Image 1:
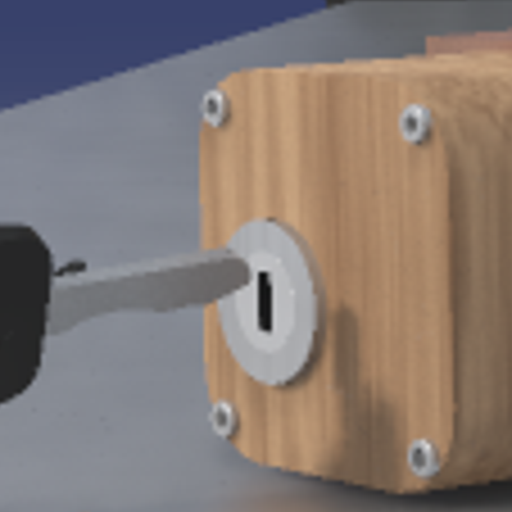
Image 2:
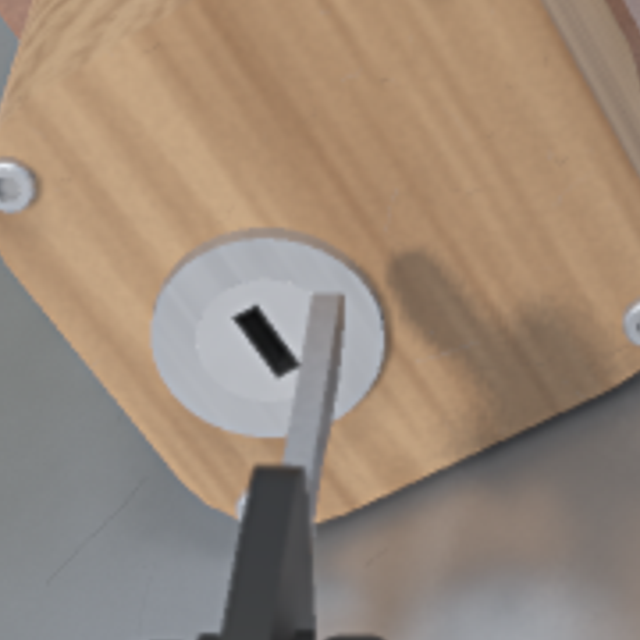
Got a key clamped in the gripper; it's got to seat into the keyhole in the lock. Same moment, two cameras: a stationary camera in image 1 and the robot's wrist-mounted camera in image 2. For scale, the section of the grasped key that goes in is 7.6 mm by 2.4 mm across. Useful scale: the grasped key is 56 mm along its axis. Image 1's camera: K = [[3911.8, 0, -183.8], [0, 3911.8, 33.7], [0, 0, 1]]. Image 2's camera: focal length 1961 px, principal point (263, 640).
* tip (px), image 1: (247, 271)
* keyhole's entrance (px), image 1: (265, 302)
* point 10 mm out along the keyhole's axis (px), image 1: (204, 308)
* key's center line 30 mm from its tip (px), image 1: (38, 308)
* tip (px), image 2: (331, 304)
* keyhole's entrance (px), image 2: (267, 341)
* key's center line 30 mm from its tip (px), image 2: (289, 558)
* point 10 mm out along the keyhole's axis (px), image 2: (262, 401)
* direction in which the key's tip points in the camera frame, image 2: [0.13, -0.77, 0.63]
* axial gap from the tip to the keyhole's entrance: 10.8 mm
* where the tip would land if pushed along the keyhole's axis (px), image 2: (333, 241)
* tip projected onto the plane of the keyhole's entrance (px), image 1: (313, 264)
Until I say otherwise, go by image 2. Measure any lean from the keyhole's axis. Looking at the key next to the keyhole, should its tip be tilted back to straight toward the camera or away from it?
Its tip should be tilted back away from the camera.
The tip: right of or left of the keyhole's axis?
right
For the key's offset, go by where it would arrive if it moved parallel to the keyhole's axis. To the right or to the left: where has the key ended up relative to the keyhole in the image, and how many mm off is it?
To the right, 5.7 mm
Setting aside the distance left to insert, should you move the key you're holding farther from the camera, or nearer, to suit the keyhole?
Farther
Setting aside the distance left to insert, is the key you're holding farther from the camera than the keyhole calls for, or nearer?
Nearer
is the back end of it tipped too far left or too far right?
left
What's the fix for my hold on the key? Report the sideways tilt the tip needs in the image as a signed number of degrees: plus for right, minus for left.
-4.8°
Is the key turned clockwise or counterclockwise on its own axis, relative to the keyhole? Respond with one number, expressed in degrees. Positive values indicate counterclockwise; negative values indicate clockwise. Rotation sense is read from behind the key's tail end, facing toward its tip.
-29.8
